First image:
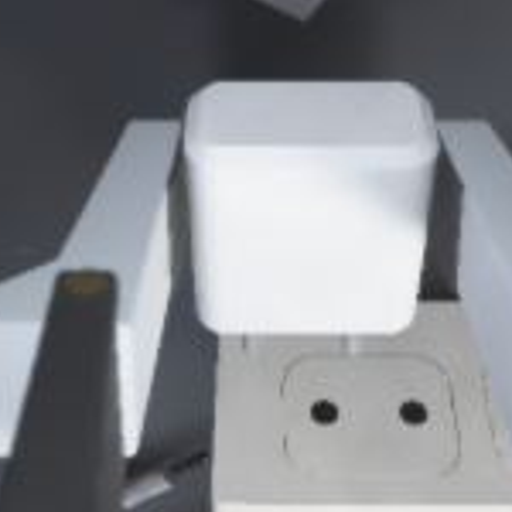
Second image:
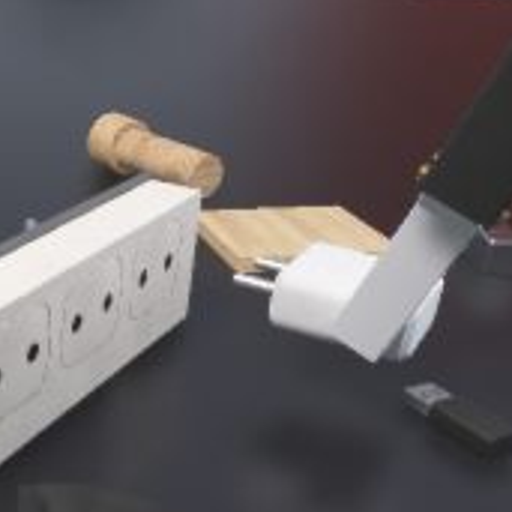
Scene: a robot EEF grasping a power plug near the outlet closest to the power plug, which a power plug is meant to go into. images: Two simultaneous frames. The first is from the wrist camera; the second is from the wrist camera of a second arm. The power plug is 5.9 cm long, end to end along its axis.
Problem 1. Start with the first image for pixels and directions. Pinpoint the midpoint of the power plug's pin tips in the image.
(303, 347)
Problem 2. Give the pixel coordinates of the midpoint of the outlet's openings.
(369, 412)
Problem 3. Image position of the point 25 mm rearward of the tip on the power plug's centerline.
(305, 260)
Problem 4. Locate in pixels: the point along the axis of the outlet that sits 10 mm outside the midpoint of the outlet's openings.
(372, 385)
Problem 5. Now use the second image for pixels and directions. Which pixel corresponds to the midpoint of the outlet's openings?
(155, 270)
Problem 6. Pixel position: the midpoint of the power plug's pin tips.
(245, 269)
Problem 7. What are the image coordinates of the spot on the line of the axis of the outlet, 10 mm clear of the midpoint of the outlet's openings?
(182, 277)
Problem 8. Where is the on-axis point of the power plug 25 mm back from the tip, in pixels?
(318, 289)
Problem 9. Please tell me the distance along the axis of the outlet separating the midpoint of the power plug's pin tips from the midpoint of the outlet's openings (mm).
26.2
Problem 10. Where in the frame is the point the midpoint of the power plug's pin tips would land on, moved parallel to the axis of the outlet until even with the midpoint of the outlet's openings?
(175, 252)
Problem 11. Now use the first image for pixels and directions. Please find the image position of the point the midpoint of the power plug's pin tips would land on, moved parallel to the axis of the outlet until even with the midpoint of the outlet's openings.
(299, 421)
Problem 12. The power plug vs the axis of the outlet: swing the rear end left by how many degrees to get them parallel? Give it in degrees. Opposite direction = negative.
-1
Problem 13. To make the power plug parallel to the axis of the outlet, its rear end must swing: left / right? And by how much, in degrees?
1° right
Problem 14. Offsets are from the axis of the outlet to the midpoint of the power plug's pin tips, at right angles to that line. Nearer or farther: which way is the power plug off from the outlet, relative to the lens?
Nearer
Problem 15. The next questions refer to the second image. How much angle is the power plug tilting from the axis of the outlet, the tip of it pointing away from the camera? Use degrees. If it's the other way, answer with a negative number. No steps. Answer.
-1
